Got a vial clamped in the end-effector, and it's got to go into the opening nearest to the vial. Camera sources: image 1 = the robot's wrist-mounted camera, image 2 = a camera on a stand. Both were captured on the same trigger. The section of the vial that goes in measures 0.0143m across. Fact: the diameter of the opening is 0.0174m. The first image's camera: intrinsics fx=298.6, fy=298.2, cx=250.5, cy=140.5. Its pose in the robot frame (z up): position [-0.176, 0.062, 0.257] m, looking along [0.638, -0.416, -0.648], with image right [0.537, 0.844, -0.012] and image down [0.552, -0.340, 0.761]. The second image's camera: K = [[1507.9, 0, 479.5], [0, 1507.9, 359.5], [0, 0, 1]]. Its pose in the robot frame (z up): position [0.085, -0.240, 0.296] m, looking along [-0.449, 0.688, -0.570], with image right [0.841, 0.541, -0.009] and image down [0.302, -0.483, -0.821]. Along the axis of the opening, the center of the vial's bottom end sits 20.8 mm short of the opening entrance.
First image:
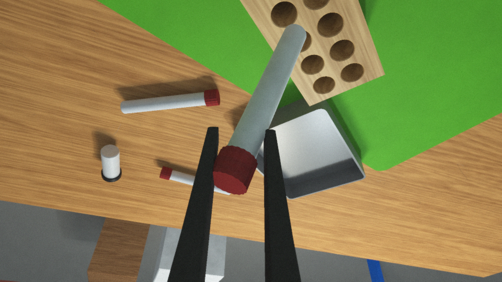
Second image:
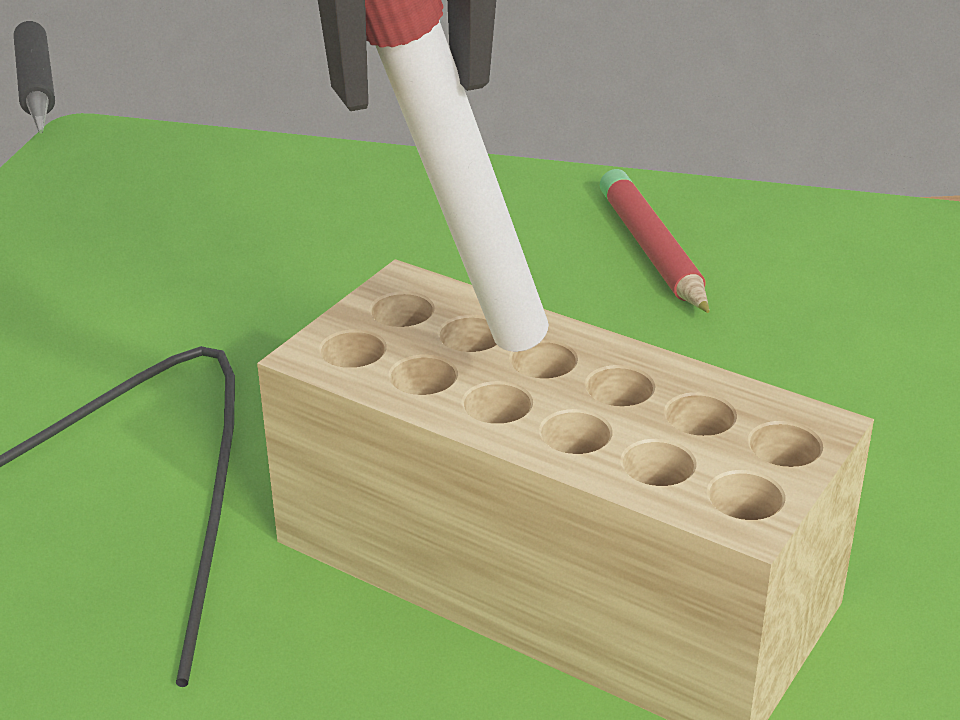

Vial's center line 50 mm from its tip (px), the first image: x=271, y=87
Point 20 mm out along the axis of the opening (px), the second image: x=497, y=337
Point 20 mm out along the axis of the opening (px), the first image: x=285, y=30
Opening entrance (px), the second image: x=497, y=401
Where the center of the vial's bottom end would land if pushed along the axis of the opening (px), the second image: x=521, y=399
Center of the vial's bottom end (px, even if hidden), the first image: x=295, y=33

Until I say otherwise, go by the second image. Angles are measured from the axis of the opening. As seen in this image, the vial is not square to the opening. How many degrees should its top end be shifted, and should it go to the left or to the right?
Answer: 15 degrees, to the right

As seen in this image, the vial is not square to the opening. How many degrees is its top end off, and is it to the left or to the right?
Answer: 15 degrees, to the left

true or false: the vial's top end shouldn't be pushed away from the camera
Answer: false

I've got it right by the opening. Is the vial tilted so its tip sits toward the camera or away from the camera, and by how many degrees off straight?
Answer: Tip away from the camera, 13°

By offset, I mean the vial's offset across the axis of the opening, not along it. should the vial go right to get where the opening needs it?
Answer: no
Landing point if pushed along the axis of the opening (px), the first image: x=292, y=17

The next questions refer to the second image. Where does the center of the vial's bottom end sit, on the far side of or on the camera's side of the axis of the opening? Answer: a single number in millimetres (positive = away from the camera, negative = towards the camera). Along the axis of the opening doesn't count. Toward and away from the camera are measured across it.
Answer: 1

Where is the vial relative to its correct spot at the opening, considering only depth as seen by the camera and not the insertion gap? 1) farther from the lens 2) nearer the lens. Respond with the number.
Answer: 1
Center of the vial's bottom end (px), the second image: x=521, y=332
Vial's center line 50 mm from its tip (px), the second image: x=466, y=187
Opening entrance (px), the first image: x=283, y=14

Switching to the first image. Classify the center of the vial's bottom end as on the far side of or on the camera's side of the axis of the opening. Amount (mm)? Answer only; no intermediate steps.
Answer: Far side, 3 mm

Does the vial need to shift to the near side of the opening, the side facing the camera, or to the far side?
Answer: near

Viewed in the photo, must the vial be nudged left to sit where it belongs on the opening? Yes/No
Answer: Yes
